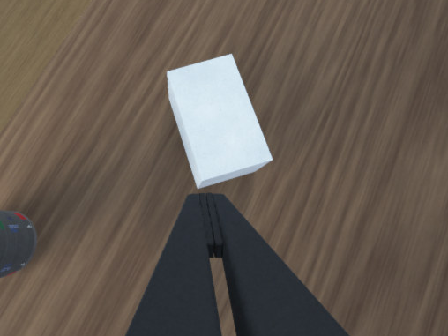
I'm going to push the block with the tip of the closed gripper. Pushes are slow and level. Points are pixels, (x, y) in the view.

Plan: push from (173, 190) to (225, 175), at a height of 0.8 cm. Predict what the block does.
It slides, and turns counterclockwise by about 25° (seen from above).
